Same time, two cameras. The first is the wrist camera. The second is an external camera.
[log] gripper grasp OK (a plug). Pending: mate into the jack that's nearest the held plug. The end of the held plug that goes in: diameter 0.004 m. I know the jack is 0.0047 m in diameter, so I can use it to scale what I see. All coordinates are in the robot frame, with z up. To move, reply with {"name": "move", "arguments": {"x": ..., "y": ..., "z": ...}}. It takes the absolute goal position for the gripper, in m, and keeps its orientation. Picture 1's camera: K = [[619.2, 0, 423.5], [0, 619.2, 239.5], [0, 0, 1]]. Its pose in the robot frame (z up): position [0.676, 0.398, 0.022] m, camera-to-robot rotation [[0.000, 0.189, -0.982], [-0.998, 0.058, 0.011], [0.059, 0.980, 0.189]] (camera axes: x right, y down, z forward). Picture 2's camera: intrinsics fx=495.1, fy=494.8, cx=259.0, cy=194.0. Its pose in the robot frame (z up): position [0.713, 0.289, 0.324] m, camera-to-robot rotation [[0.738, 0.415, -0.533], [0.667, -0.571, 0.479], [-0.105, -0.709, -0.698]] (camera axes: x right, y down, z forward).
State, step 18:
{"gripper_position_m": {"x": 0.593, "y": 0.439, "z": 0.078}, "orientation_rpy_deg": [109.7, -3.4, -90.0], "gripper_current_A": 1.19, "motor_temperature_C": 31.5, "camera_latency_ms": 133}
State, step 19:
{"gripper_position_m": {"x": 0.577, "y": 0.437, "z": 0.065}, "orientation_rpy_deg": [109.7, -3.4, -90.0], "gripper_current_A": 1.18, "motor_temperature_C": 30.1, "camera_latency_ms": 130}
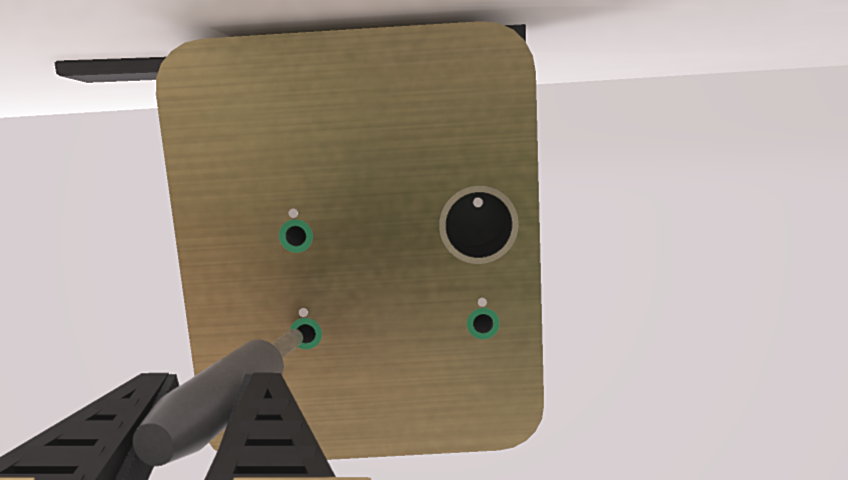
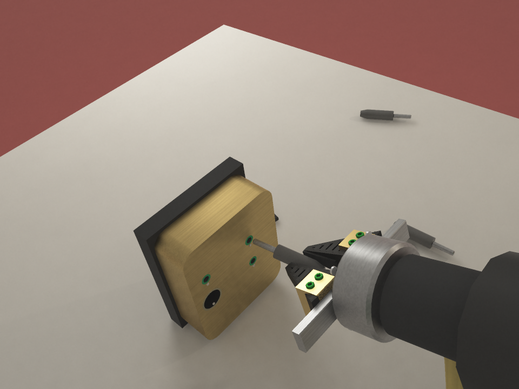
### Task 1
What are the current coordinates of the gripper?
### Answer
{"x": 0.577, "y": 0.437, "z": 0.065}
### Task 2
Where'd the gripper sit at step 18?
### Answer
{"x": 0.593, "y": 0.439, "z": 0.078}
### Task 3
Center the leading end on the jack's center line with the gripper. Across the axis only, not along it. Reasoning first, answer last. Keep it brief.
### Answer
Now at {"x": 0.577, "y": 0.437, "z": 0.065}
Move by {"x": 0.000, "y": -0.002, "z": 0.000}
x: 0.577 + 0.000 = 0.577
y: 0.437 - 0.002 = 0.435
z: 0.065 + 0.000 = 0.065
Answer: {"name": "move", "arguments": {"x": 0.577, "y": 0.435, "z": 0.065}}
